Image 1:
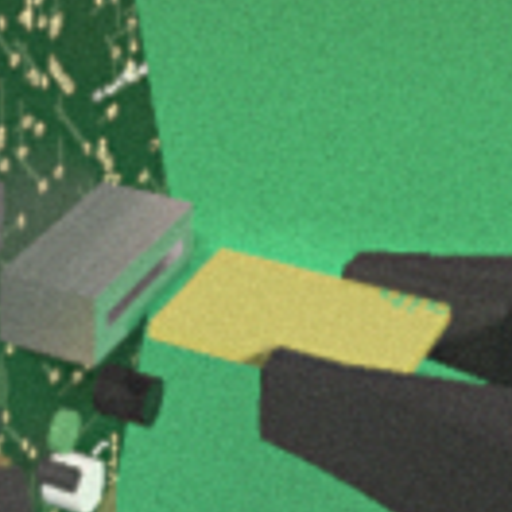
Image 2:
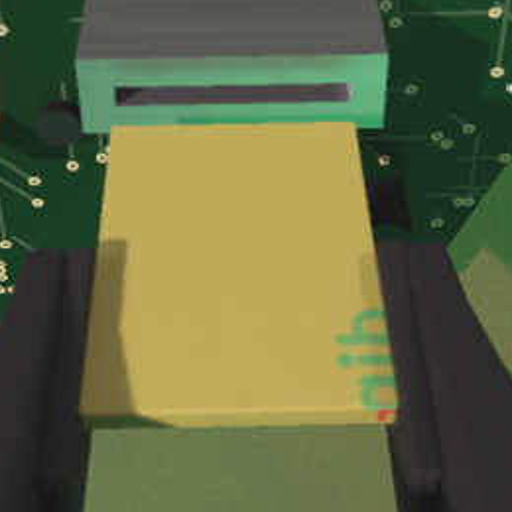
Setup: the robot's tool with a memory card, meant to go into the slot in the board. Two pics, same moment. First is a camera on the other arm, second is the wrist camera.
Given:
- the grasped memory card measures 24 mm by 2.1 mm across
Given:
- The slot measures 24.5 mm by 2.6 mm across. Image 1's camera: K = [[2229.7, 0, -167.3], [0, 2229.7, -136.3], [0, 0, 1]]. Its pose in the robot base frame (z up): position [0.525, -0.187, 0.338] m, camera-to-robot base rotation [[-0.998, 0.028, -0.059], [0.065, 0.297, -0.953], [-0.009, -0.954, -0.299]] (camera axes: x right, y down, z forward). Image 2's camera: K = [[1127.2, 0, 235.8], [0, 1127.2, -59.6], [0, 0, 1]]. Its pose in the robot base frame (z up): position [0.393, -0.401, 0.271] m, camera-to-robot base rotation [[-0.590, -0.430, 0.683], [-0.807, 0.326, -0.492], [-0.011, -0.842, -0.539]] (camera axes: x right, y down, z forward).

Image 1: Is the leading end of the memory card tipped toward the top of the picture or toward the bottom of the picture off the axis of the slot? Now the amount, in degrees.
0 deg
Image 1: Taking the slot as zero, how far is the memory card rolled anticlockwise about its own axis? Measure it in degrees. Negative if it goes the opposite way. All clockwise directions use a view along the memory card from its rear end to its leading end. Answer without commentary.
0
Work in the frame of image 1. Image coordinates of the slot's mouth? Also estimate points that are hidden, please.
[145, 282]
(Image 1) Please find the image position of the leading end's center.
[185, 291]
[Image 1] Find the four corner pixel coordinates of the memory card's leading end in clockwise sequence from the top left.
[220, 248], [219, 261], [148, 337], [148, 322]
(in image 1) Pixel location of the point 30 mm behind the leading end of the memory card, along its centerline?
[406, 349]
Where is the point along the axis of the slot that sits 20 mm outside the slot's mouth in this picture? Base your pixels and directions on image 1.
[287, 319]
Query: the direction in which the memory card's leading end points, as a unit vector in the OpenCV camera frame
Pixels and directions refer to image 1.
[-0.85, -0.15, 0.50]
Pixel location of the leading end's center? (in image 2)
[233, 130]
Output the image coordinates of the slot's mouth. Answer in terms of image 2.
[232, 94]
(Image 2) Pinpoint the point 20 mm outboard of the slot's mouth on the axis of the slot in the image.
[235, 241]
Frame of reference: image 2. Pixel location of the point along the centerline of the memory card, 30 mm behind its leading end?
[238, 396]
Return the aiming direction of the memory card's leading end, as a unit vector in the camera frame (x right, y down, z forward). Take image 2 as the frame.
[-0.02, -0.54, 0.84]
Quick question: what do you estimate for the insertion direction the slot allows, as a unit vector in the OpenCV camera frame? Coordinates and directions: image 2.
[-0.01, -0.54, 0.84]
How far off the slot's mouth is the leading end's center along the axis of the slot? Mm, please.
6 mm
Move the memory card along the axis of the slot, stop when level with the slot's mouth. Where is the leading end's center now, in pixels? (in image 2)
[232, 93]
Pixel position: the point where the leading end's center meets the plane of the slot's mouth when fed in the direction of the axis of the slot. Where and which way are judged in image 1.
[145, 280]
